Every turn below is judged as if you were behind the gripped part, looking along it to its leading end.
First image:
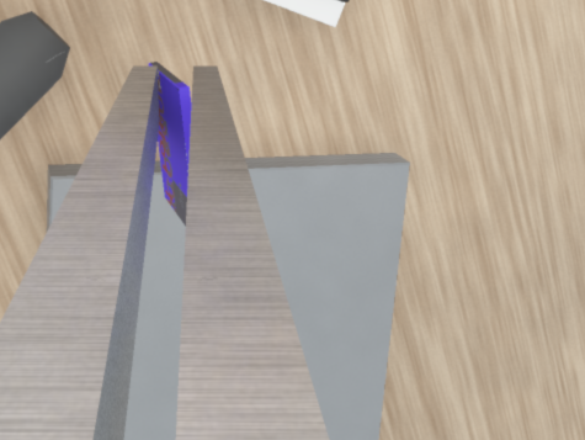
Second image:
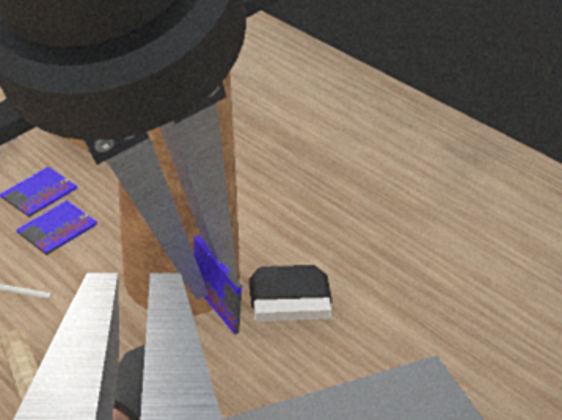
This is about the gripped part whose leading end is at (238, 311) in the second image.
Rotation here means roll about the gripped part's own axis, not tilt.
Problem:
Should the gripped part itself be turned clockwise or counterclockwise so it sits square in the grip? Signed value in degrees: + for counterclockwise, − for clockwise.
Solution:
-18
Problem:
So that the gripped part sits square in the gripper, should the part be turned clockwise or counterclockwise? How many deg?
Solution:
18 deg clockwise
